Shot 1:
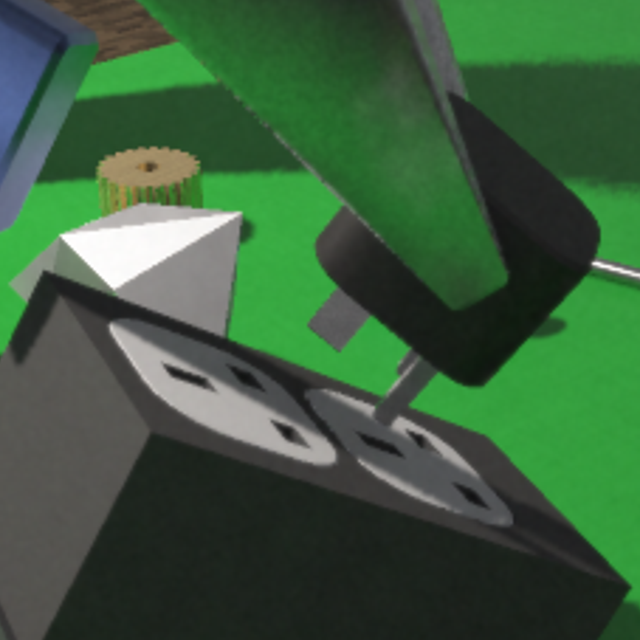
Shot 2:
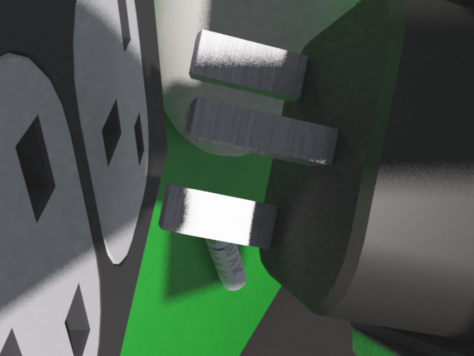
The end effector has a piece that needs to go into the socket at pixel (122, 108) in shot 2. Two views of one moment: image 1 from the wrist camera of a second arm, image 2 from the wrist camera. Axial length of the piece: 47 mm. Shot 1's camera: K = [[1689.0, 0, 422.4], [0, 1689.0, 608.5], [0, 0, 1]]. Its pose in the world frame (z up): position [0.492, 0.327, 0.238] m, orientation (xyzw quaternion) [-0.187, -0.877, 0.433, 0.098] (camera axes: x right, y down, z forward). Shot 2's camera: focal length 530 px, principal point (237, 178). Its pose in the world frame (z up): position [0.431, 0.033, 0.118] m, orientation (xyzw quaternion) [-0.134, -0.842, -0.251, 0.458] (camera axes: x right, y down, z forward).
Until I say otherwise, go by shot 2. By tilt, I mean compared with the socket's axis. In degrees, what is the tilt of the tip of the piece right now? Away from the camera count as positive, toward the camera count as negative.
-9°
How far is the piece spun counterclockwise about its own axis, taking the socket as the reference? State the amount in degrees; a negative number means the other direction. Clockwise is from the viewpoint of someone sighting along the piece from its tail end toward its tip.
-34
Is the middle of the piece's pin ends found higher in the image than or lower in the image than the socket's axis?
lower
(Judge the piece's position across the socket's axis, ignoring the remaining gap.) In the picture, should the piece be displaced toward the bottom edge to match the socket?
No
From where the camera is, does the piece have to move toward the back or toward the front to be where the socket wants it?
back
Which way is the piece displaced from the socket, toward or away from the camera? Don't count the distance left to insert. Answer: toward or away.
toward
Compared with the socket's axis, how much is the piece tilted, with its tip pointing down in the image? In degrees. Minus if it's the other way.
-13
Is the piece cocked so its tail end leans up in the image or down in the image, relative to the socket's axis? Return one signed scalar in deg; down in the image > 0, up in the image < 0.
13
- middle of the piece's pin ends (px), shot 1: (355, 362)
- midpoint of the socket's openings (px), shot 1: (410, 455)
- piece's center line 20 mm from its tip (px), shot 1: (419, 286)
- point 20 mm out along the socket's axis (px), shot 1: (461, 368)
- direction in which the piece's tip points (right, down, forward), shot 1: [-0.62, 0.62, 0.48]
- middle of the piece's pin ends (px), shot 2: (181, 124)
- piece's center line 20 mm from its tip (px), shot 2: (332, 156)
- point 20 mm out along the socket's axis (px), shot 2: (247, 108)
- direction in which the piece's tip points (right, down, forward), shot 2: [-0.97, -0.20, -0.17]
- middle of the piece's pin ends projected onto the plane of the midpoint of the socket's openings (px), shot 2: (88, 124)
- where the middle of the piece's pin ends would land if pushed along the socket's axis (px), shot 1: (326, 414)
